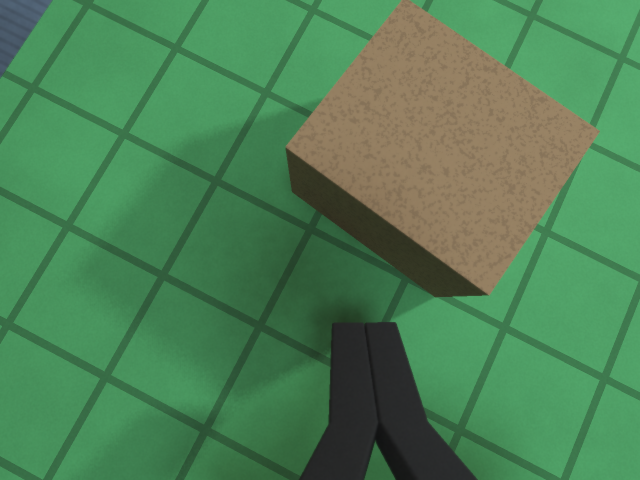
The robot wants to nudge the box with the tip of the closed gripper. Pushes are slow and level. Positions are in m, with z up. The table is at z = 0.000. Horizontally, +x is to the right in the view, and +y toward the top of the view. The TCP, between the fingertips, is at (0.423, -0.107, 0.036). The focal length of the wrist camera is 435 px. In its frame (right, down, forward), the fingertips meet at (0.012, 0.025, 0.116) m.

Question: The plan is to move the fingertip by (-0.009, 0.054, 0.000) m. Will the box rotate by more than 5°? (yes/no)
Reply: yes

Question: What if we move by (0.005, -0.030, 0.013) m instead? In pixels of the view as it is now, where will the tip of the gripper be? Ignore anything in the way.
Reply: (392, 472)

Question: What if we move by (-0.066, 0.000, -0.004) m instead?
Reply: (119, 333)

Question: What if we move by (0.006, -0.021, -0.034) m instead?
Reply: (370, 389)

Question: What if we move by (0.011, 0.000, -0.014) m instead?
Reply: (395, 331)

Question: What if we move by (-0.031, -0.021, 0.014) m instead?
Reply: (237, 431)

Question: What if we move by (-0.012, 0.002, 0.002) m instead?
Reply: (316, 325)
